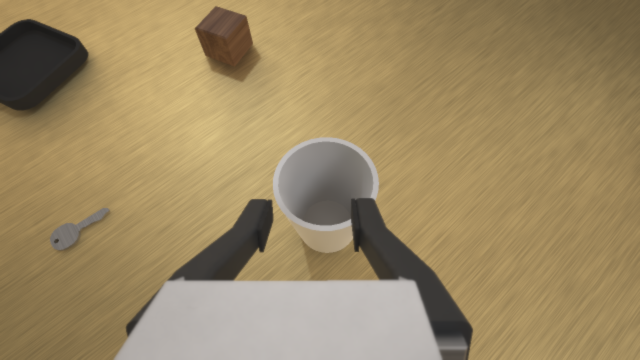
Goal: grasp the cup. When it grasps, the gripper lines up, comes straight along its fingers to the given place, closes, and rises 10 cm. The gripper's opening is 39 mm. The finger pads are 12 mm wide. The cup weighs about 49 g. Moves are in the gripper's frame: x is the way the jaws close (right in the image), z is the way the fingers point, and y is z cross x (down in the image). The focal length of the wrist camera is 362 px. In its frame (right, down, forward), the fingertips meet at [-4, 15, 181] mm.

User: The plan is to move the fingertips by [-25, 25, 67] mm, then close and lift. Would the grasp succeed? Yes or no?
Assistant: No

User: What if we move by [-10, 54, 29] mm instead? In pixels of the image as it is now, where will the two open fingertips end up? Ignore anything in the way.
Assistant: [270, 266] and [332, 266]

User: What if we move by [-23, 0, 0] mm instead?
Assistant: [228, 209] and [305, 209]

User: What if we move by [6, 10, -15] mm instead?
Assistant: [282, 242] and [365, 241]

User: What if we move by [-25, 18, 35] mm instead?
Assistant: [243, 210] and [306, 209]

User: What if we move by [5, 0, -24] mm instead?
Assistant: [275, 233] and [364, 233]

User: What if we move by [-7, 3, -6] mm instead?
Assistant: [256, 219] and [336, 218]

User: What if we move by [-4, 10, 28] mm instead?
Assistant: [274, 204] and [340, 203]
